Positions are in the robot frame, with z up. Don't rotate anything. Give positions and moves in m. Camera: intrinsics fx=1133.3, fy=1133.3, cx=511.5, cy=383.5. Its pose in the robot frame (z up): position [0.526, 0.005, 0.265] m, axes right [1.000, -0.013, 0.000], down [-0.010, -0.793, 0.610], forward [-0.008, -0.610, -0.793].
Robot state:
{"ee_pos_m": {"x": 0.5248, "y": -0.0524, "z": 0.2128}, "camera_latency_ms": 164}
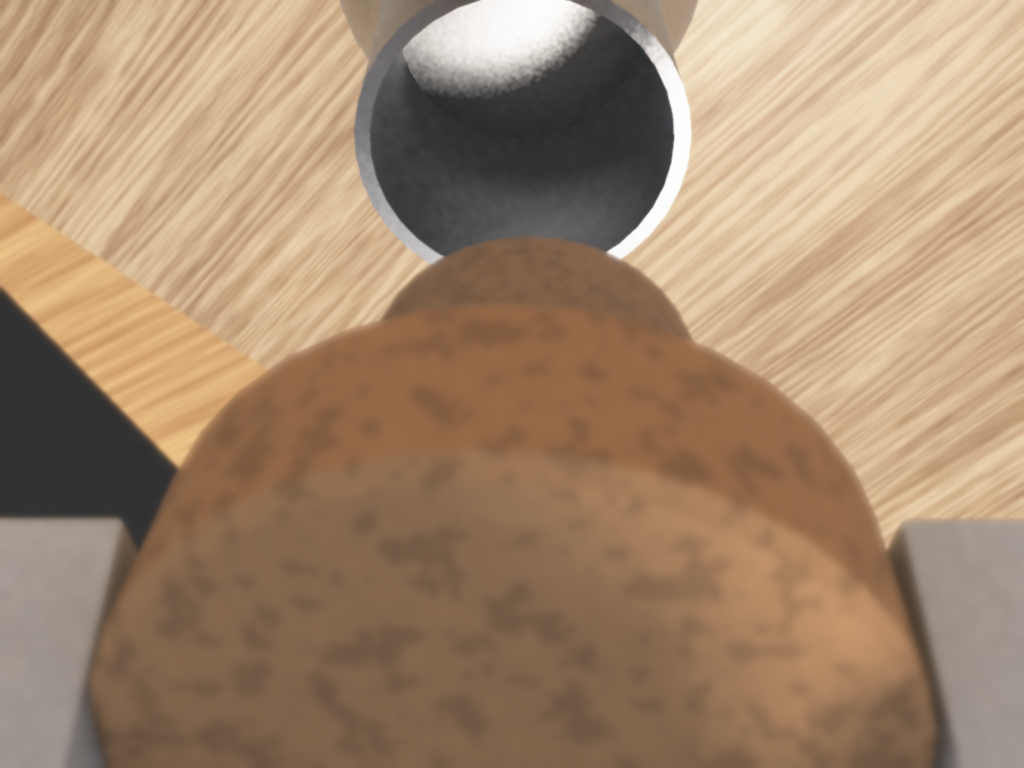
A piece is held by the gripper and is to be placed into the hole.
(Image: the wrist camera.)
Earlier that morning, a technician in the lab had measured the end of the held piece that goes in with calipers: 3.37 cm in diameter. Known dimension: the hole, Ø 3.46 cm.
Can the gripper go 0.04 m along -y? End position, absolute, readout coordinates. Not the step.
{"x": 0.5248, "y": -0.0924, "z": 0.2128}
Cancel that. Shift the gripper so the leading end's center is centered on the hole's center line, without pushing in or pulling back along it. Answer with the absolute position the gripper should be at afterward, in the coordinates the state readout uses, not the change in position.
{"x": 0.5242, "y": -0.0512, "z": 0.2128}
